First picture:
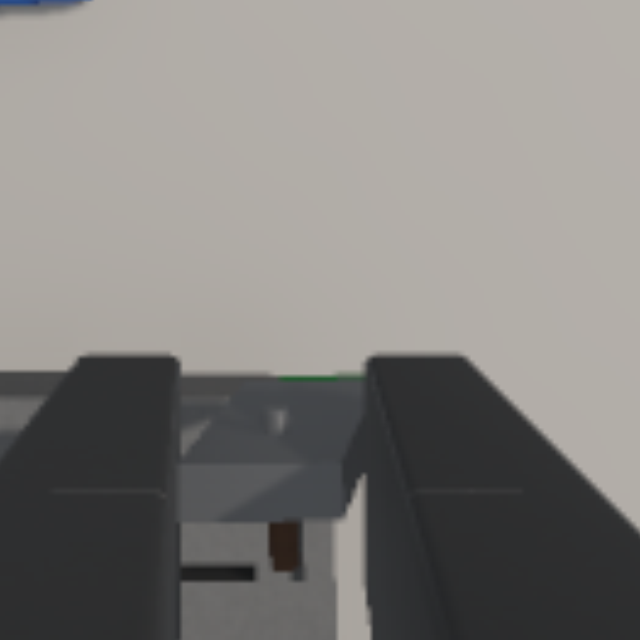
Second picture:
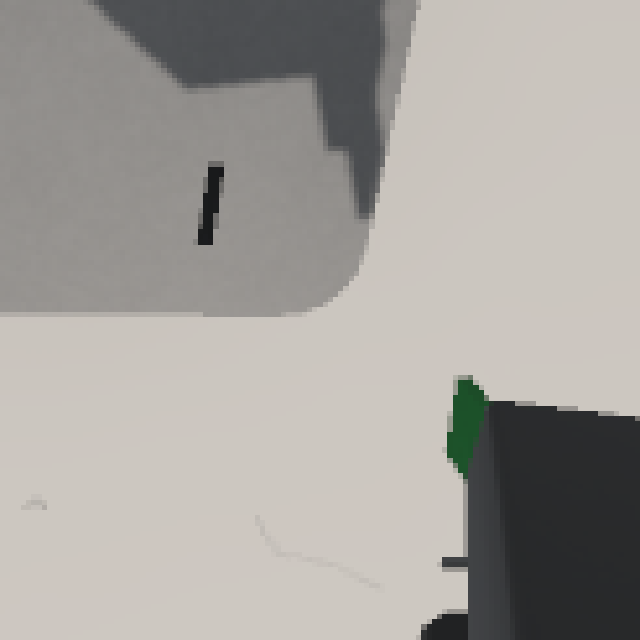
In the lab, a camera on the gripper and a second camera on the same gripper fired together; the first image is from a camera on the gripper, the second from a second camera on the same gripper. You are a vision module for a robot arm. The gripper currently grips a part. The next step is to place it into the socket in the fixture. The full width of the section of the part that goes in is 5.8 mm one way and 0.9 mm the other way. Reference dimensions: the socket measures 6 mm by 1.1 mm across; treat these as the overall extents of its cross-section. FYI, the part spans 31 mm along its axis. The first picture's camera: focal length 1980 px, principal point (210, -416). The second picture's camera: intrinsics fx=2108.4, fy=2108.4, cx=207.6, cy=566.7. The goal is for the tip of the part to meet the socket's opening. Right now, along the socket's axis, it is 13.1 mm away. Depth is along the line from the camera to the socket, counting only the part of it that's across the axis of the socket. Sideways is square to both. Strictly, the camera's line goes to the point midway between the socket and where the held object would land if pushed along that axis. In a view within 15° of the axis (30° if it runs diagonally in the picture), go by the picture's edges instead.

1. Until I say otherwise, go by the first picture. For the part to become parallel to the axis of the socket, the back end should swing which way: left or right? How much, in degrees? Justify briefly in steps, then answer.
Tip at (326, 381)
30 mm back along its center line: (260, 488)
If it were straight, that would be at (335, 489)
The difference has a component of 75.0 px left
At about 19.71 px/mm, that's 75.0 / 19.71 = 3.8 mm
Its back end leans asin(3.8 / 30) = 7° that way, so its tip points right
Final answer: 7° right
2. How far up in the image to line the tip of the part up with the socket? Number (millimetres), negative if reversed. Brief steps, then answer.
Tip at (326, 381), socket at (214, 572)
Gap along the axis ≈ 13.1 mm
Pushed straight in, it lands at (323, 348)
Its miss has a component of 225.1 px up in the image
Scale that way ≈ 15.03 px/mm
Offset = 225.1 / 15.03 = 15.0 mm
Final answer: -15.0
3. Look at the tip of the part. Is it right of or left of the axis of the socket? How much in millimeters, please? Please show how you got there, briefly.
Tip at (326, 381), socket at (214, 572)
Gap along the axis ≈ 13.1 mm
Pushed straight in, it lands at (323, 348)
Its miss has a component of 110.5 px right
Scale that way ≈ 14.04 px/mm
Offset = 110.5 / 14.04 = 7.9 mm
Final answer: 7.9 mm right
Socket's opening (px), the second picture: (210, 204)
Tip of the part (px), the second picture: (457, 414)
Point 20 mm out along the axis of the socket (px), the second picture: (283, 368)
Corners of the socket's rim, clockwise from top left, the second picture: (208, 163), (225, 164), (211, 244), (196, 244)
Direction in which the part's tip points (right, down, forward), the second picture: [-0.23, -0.51, 0.83]
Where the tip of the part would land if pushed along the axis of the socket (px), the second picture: (400, 309)
